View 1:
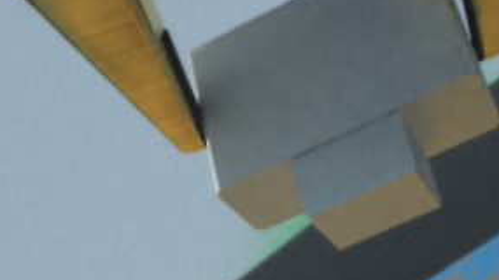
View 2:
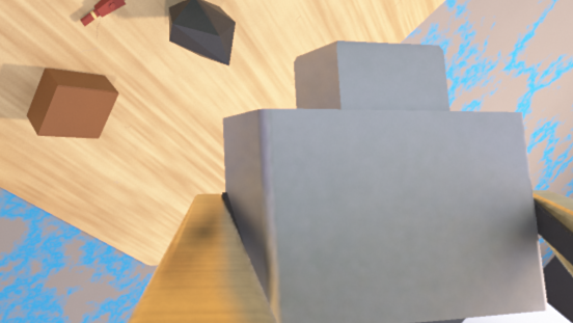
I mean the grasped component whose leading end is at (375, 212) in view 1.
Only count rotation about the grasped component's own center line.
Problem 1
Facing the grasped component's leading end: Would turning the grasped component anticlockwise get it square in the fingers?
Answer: no

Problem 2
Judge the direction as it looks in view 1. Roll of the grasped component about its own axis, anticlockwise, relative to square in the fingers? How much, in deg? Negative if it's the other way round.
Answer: 12
